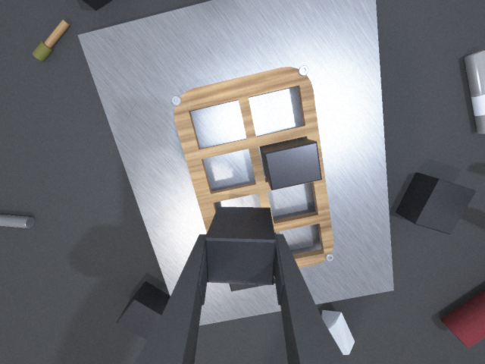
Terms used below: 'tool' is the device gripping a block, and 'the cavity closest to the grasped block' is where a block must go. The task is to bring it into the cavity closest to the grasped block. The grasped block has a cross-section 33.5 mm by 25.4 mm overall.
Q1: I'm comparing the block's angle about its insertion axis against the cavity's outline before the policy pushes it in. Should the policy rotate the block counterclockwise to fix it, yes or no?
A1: Yes.

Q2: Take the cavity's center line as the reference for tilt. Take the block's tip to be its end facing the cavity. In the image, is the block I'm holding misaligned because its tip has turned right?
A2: Yes

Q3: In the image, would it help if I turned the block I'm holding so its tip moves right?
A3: No

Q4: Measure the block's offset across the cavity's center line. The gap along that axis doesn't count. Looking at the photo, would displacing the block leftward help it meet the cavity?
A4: Yes

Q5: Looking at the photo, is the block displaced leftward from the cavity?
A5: No

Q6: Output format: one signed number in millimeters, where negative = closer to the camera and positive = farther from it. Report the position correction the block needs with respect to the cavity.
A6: 7

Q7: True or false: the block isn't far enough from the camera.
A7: True
